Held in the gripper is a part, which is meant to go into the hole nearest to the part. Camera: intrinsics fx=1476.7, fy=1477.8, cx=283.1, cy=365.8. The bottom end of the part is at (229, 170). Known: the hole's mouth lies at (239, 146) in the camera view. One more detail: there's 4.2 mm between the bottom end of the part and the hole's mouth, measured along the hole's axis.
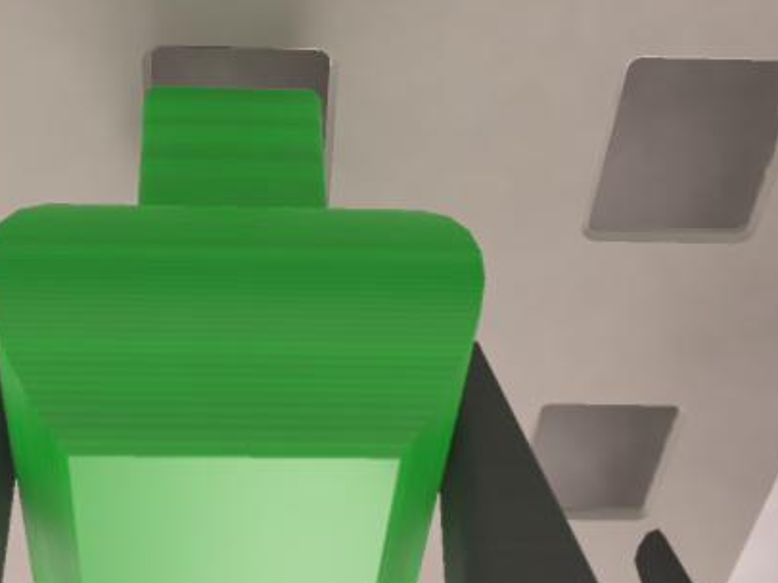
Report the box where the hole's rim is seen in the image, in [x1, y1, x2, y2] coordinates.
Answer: [149, 51, 331, 230]
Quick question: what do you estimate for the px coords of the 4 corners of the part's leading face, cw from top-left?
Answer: (147, 85), (316, 89), (302, 245), (152, 243)
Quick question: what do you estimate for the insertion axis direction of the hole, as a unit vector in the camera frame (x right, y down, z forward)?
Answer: [0.00, -0.76, 0.65]
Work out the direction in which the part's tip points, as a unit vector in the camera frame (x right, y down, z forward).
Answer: [-0.02, -0.78, 0.62]
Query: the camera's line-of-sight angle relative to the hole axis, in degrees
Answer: 41 deg
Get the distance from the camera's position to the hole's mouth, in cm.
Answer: 15.9 cm
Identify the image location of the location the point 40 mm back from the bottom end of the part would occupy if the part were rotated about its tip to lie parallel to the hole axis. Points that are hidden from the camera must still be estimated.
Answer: (219, 481)
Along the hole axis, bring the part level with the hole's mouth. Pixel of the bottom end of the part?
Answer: (230, 143)
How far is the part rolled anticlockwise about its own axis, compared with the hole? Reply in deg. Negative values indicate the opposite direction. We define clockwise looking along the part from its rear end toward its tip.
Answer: -1
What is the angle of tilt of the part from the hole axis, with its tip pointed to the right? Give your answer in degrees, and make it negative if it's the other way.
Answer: -1
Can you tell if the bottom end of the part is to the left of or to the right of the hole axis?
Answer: left
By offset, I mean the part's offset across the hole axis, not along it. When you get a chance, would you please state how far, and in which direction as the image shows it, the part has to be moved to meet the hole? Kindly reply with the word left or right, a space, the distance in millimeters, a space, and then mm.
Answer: right 1.0 mm
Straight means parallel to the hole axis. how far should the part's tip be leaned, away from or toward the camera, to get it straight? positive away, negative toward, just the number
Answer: +2°
